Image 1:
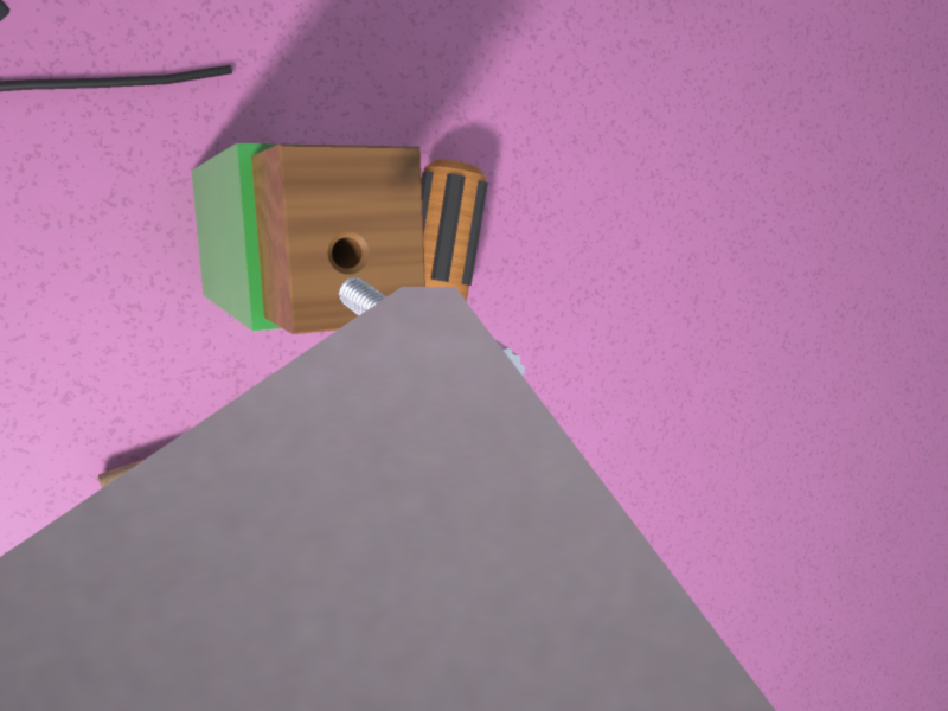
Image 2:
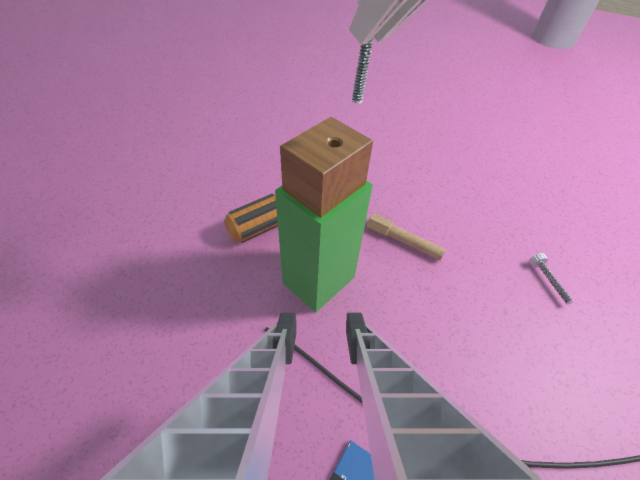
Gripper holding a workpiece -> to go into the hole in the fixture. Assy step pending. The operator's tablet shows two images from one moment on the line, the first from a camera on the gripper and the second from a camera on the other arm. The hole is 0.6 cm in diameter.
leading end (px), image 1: (352, 291)
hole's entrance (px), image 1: (348, 253)
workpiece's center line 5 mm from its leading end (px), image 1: (365, 301)
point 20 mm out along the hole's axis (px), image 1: (384, 257)
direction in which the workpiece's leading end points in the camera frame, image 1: [-0.54, -0.38, 0.76]
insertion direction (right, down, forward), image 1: [-0.44, -0.16, 0.88]
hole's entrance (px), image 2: (334, 142)
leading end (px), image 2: (356, 101)
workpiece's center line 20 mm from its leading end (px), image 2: (365, 49)
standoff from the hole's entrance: 21.2 mm
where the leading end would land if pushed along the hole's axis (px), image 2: (351, 143)
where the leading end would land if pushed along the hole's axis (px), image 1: (318, 282)
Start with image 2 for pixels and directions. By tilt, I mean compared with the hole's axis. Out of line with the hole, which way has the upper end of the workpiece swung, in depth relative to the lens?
Away from the lens
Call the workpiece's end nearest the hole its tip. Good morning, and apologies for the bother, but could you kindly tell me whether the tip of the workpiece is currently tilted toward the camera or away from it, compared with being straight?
Toward
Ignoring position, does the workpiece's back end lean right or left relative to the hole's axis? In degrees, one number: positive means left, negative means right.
-3
